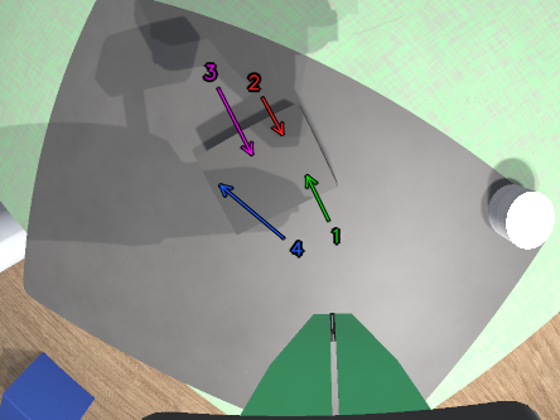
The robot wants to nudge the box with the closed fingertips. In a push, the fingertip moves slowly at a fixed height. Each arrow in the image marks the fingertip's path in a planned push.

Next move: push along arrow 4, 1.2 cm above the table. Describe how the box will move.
It slides, and turns clockwise by about 45° (seen from above).
